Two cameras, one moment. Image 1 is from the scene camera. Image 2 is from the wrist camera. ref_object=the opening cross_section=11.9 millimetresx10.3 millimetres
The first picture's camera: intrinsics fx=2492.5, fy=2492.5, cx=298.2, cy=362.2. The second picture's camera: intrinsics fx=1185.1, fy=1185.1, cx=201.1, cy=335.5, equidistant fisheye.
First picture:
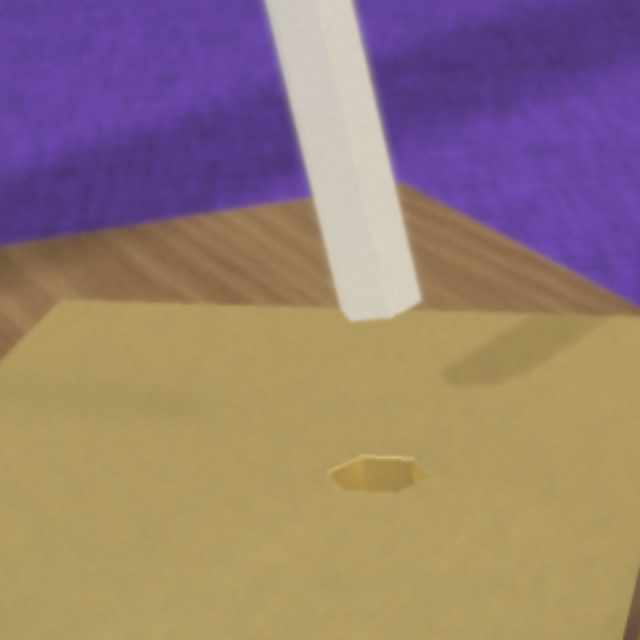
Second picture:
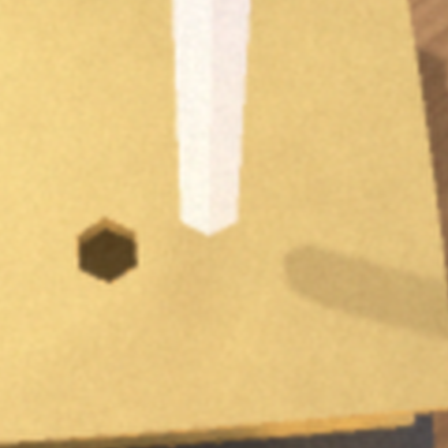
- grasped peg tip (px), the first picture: [381, 307]
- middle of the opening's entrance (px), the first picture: [379, 473]
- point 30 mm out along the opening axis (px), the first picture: [370, 223]
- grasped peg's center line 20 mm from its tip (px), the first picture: [343, 149]
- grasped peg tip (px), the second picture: [209, 207]
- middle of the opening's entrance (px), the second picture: [107, 250]
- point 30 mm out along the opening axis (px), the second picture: [105, 203]
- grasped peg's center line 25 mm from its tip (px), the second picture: [209, 132]
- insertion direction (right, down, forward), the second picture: [-0.07, 0.16, 0.98]
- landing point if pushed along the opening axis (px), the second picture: [202, 229]
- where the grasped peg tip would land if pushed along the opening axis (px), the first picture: [385, 421]
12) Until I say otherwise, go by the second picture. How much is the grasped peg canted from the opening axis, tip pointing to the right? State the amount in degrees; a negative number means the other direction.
+4
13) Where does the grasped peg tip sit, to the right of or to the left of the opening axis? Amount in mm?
16.5 mm right
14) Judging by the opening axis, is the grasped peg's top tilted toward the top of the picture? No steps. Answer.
yes
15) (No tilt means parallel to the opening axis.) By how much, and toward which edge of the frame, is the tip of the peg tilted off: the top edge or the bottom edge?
10° toward the bottom edge
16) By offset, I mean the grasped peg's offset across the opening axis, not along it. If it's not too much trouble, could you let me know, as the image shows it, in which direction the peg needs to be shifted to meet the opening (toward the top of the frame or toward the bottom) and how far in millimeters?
Toward the bottom of the frame, 3.9 mm
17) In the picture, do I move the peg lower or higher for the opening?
Move it lower in the picture.
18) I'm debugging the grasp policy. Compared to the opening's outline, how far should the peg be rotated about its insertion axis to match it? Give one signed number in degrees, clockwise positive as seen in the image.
-6°
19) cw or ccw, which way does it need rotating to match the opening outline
ccw
